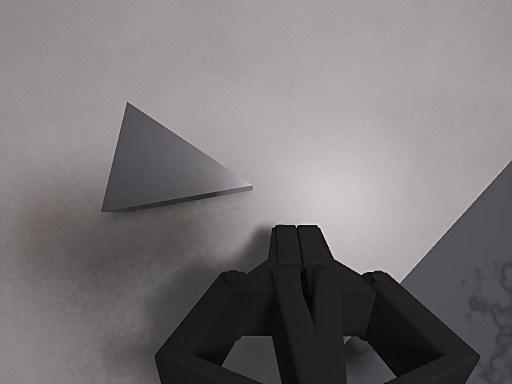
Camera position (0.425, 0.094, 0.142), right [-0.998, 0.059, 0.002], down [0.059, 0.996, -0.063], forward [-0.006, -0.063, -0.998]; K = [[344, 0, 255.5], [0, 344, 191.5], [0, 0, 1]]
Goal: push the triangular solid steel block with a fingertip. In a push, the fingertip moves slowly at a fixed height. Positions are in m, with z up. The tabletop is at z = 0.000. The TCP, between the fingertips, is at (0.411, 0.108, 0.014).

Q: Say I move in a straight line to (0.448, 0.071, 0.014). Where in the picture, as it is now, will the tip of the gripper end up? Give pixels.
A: (191, 156)

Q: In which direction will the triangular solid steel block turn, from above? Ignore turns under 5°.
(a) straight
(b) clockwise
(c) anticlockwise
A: c

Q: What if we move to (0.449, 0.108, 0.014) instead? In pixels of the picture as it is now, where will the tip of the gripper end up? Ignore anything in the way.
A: (193, 254)
